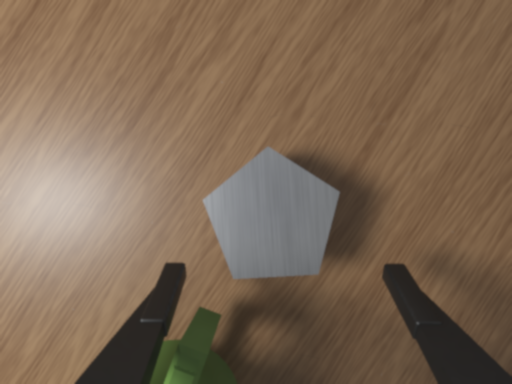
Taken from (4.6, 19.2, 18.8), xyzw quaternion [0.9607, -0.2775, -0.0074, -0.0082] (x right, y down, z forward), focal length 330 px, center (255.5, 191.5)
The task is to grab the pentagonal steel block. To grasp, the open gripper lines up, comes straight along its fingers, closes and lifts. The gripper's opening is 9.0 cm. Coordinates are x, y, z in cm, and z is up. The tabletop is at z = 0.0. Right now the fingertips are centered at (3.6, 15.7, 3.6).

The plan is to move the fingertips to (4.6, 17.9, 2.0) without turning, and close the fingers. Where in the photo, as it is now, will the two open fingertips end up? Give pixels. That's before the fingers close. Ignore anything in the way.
(187, 217) and (364, 217)

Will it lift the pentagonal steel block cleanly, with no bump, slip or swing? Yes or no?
Yes
